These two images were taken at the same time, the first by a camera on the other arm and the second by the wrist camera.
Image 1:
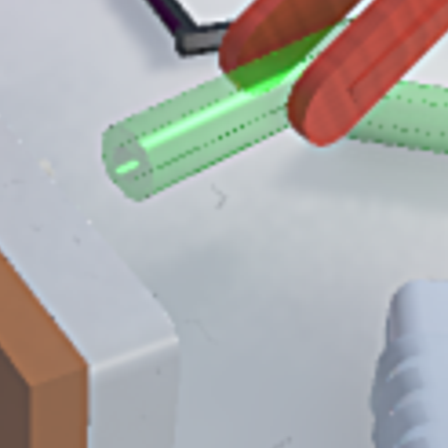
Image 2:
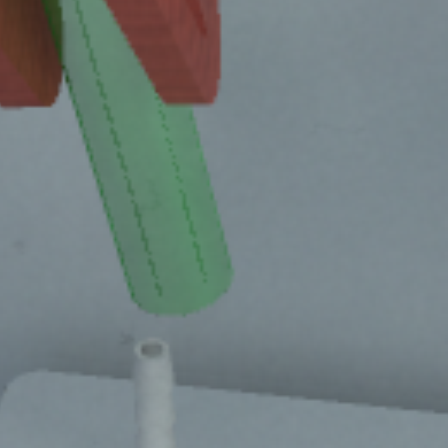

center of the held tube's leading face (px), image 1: (125, 163)
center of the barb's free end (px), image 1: (46, 170)
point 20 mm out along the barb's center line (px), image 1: (187, 129)
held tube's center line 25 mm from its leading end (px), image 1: (269, 94)
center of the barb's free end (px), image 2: (152, 349)
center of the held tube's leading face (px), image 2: (182, 283)
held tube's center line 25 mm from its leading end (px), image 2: (121, 64)
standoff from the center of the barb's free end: 9.1 mm
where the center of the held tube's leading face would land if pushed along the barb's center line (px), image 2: (183, 353)
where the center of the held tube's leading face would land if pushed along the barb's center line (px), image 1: (58, 183)
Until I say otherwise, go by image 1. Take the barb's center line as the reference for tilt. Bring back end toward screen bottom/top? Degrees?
Toward screen bottom, 7°
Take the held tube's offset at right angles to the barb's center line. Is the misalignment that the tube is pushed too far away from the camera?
No
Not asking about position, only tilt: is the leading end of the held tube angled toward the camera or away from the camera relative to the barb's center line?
toward
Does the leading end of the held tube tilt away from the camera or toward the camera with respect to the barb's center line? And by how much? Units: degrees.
toward, 8°
